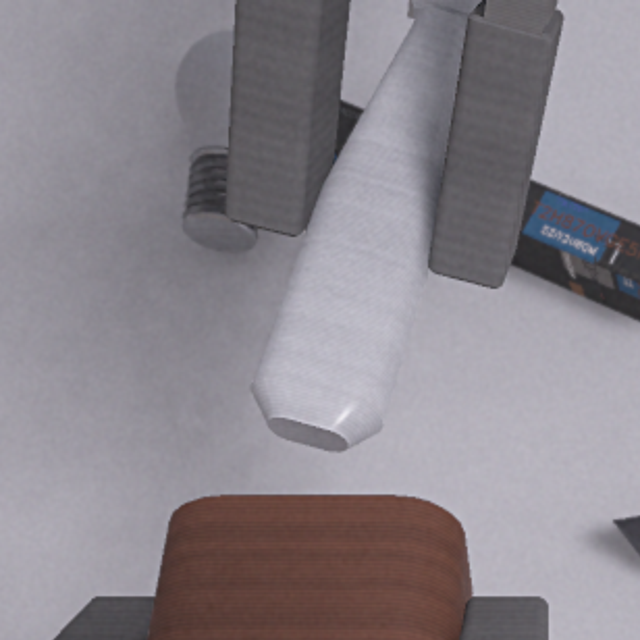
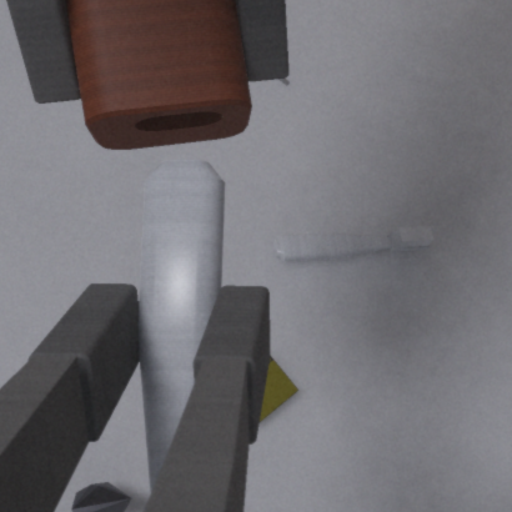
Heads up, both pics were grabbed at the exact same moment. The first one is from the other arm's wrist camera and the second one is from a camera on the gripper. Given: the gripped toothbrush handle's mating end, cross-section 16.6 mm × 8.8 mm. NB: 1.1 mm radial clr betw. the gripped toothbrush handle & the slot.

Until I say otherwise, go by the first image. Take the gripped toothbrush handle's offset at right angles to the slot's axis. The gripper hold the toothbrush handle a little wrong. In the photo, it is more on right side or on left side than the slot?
Left side
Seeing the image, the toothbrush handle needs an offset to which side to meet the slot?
The right
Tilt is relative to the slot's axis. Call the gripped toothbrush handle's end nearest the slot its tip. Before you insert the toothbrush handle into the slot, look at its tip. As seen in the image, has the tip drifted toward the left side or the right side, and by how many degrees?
The left side, 9 degrees
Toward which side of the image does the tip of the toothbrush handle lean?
Left
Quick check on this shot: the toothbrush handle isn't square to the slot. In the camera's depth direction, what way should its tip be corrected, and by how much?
Toward the camera, 8°
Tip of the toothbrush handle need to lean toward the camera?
Yes
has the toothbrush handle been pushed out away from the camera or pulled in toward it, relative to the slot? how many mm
pulled in toward the camera, 6.0 mm
